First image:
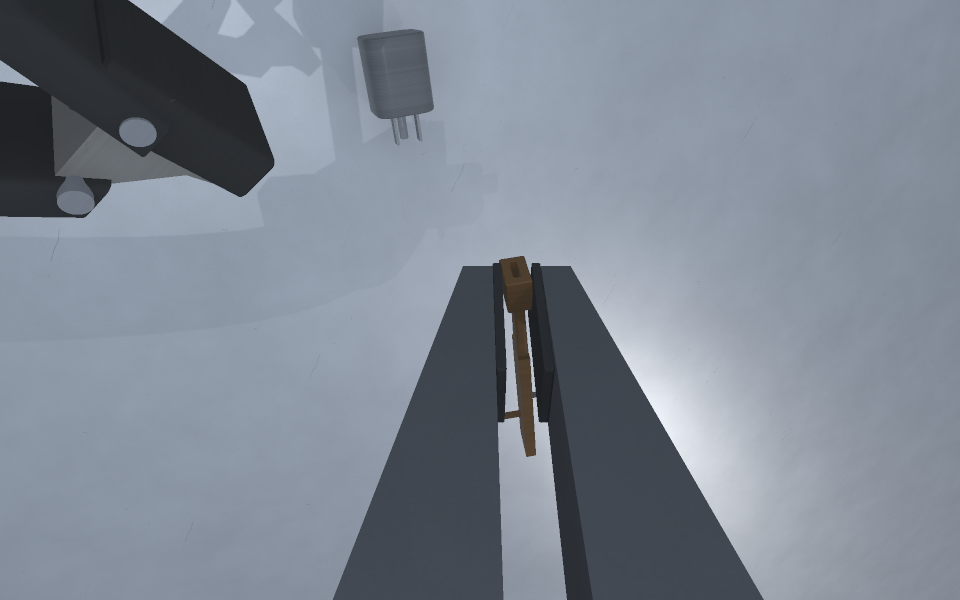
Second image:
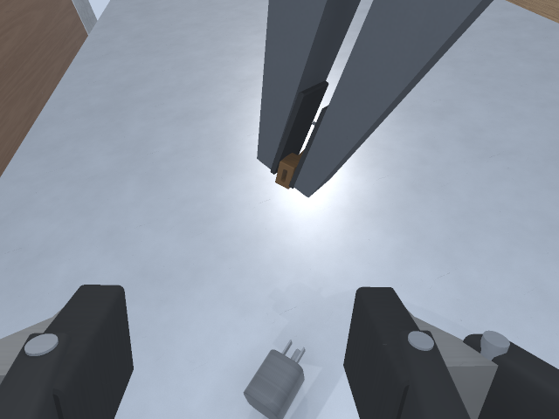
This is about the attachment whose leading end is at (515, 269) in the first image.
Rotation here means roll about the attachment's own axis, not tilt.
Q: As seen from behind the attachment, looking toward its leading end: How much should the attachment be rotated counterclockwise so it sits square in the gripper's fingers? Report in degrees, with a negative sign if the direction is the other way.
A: 7.8
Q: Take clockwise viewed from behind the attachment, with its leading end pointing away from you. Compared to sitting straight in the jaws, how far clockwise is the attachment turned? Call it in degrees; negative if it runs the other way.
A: 7.8
